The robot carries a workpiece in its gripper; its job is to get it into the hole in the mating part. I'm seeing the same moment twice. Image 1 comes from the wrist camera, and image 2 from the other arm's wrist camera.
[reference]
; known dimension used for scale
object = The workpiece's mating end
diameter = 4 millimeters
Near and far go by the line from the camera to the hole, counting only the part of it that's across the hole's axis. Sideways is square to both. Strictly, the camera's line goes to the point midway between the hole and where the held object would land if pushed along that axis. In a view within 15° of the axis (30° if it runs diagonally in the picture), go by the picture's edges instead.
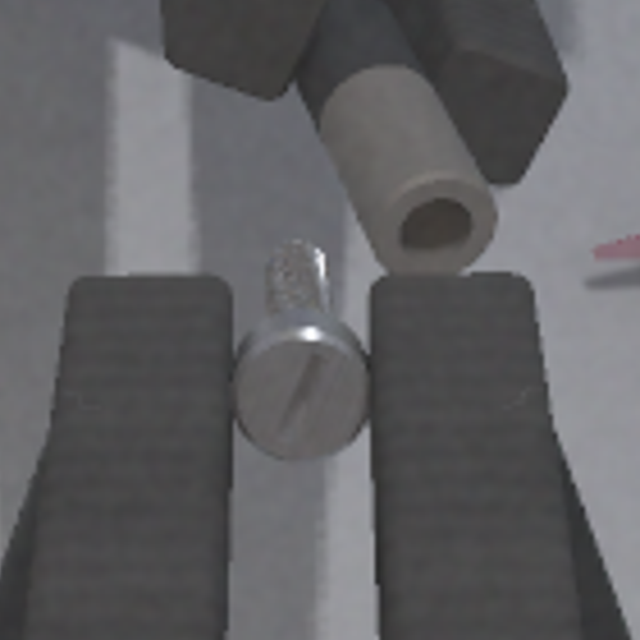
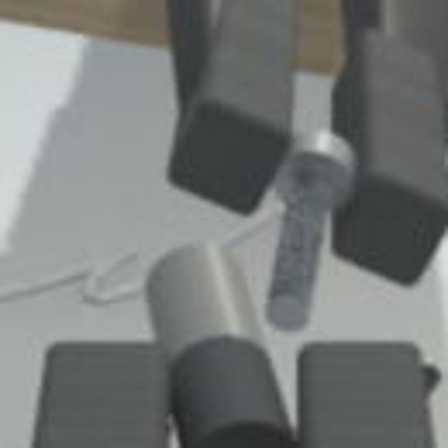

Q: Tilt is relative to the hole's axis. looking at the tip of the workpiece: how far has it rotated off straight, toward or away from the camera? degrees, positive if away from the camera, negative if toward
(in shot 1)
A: +20°

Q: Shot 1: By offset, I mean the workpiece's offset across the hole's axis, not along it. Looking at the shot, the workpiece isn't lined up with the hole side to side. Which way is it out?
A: Left

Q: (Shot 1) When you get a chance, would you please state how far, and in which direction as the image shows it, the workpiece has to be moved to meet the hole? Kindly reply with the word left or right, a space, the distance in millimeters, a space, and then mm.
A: right 8.9 mm

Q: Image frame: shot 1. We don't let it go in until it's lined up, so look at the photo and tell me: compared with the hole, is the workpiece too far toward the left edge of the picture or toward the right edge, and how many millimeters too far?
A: Toward the left edge, 8.9 mm

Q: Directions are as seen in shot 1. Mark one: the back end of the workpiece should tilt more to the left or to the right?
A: right

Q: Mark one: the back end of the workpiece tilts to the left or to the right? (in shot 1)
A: left

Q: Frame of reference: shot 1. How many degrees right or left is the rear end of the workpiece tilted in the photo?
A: 6° left.
